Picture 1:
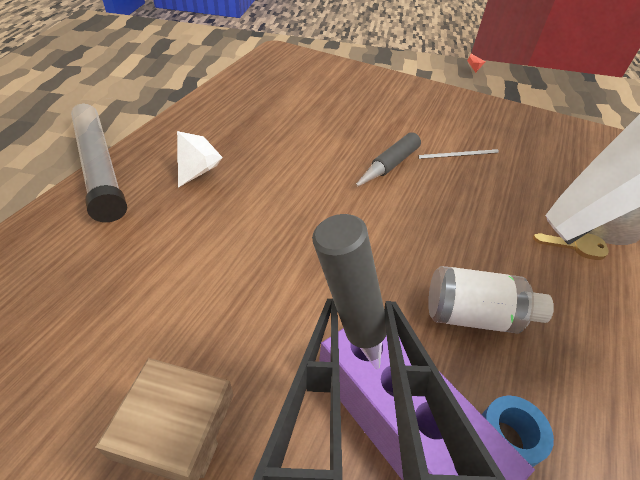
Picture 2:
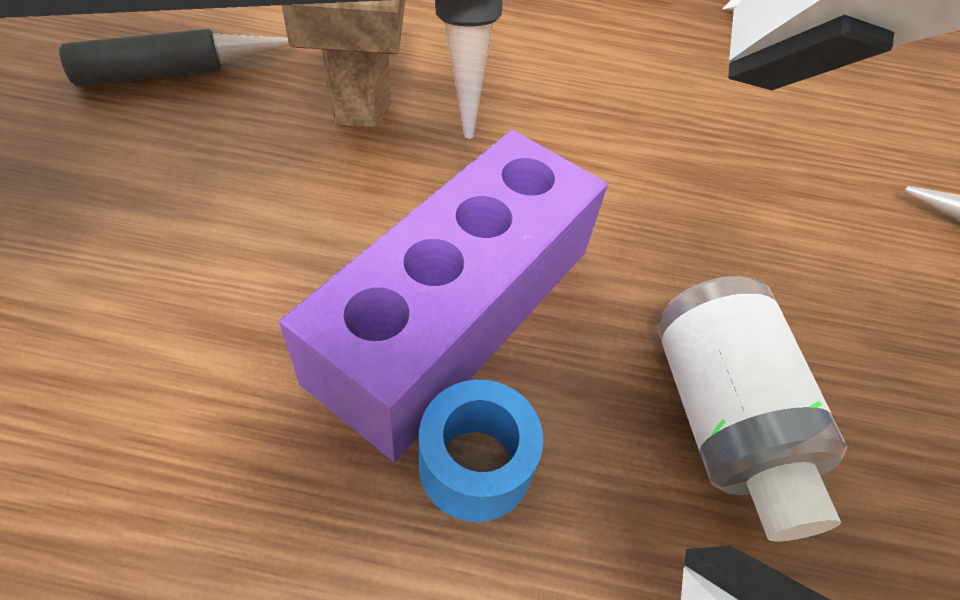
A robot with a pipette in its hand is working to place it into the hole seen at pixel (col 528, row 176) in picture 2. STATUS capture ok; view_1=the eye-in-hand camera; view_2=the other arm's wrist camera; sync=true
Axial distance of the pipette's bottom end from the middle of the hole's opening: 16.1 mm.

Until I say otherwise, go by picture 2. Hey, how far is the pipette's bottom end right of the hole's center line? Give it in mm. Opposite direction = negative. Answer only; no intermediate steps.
-15.9
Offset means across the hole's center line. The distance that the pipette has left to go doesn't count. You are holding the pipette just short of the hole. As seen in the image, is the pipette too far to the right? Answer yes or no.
No
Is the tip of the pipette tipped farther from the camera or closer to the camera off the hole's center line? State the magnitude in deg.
closer, 15°
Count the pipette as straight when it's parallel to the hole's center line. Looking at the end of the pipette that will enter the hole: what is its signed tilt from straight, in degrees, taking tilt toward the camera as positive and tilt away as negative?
15°
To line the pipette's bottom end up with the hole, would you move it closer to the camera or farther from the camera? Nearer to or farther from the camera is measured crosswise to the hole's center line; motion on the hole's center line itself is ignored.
farther
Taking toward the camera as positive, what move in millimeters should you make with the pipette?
-6.7 mm
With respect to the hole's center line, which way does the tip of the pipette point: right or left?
right
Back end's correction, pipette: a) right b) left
a
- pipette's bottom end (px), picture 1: (377, 366)
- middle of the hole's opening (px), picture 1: (366, 346)
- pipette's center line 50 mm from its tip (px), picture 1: (354, 287)
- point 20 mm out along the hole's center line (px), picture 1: (373, 320)
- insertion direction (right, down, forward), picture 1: [-0.05, 0.68, 0.73]
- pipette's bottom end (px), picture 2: (468, 136)
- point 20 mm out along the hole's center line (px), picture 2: (540, 113)
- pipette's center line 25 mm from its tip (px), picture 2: (468, 24)
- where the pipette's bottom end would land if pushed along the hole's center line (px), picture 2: (464, 186)
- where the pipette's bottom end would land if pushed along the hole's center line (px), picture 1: (371, 385)
